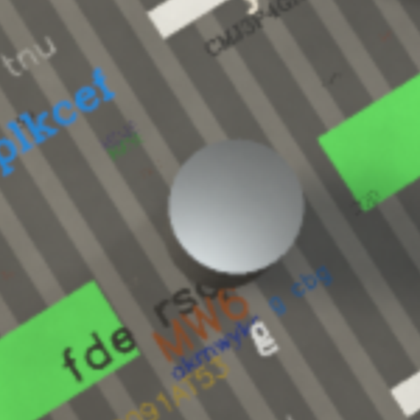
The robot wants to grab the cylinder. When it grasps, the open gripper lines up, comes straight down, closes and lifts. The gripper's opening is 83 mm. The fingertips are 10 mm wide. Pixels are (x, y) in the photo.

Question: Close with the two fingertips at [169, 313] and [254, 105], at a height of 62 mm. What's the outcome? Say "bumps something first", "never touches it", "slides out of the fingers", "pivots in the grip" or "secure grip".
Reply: secure grip
